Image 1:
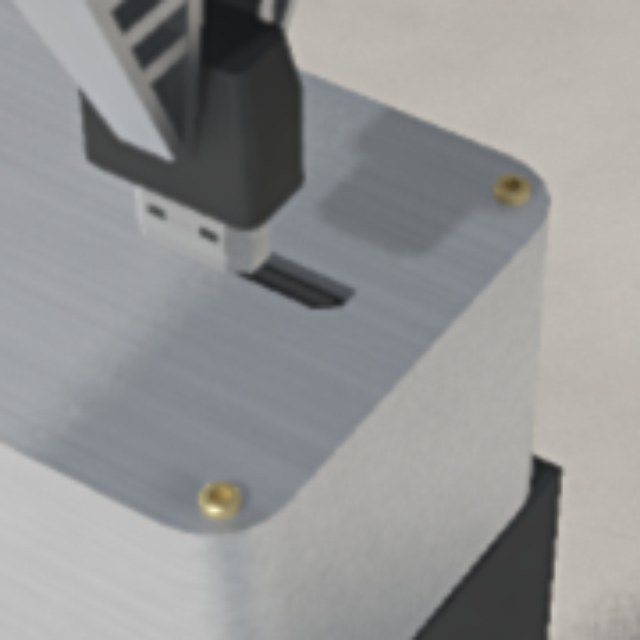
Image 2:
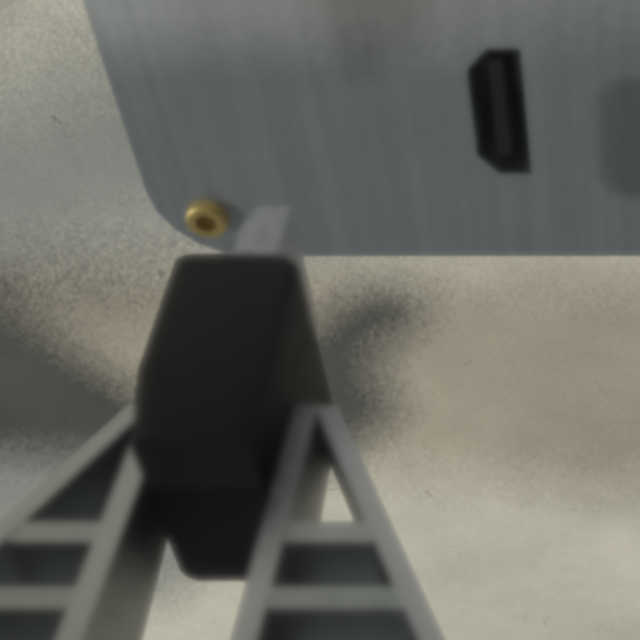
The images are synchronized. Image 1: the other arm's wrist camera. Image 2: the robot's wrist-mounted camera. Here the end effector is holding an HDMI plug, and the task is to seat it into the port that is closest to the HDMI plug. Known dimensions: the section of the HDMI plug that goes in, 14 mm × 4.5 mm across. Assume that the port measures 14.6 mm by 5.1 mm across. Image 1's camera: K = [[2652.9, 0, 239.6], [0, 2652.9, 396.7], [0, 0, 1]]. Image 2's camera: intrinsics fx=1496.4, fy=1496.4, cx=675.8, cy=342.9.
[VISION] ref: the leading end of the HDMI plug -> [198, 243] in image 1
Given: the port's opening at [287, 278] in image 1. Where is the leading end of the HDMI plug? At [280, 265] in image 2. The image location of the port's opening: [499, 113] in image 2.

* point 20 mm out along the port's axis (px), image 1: [284, 133]
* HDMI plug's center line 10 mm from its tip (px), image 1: [193, 164]
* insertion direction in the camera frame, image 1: [0.03, 0.70, 0.71]
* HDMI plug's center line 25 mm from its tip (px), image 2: [218, 493]
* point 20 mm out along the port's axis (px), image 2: [479, 257]
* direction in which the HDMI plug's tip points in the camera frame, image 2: [0.00, -0.72, 0.69]
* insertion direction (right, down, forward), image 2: [0.00, -0.72, 0.69]
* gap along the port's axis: 19.2 mm
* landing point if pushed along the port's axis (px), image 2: [316, 128]
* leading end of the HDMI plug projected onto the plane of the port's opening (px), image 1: [205, 382]
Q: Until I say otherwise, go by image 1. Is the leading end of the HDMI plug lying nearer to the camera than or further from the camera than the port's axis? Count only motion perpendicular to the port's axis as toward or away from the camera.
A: nearer
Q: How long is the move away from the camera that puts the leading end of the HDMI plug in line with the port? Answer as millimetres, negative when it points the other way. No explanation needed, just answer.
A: 15.2
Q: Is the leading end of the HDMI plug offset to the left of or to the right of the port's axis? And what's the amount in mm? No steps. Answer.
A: left, 9.0 mm
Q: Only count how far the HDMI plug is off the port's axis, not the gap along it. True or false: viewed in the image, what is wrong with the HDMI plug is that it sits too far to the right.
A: False
